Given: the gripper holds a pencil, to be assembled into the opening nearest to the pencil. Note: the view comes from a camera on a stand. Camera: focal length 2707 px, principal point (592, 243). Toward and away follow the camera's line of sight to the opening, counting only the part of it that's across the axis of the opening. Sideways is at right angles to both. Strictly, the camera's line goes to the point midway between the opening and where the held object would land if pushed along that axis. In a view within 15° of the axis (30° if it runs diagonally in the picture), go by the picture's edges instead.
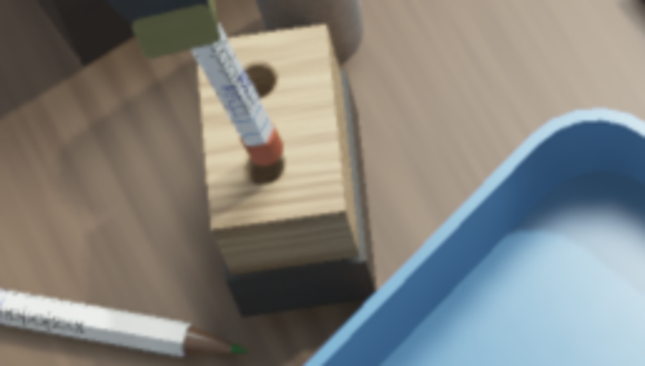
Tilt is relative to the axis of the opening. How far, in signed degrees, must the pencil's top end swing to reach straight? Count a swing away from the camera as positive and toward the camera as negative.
-5.7°

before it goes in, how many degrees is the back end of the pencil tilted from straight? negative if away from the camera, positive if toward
-5.7°

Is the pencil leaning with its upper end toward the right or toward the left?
Its upper end is leaning toward the left.

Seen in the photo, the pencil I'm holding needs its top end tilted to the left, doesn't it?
No

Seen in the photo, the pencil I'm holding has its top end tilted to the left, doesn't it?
Yes

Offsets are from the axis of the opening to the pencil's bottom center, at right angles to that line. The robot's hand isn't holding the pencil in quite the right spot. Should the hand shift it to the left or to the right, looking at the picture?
It should shift it to the left.

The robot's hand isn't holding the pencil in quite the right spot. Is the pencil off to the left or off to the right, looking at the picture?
It's off to the right.
